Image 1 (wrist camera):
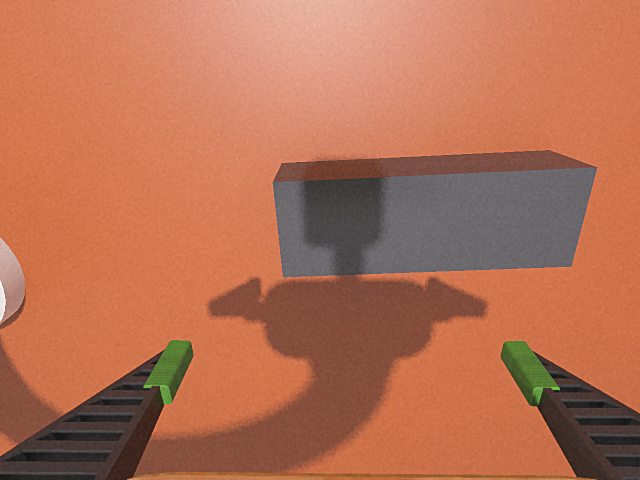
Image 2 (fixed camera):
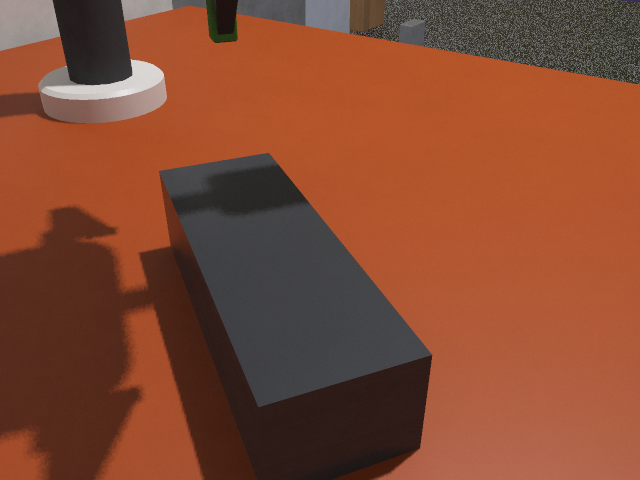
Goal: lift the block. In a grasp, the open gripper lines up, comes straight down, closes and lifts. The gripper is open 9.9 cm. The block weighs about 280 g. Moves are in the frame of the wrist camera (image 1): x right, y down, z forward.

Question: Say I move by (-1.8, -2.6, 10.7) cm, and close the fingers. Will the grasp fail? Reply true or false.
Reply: true
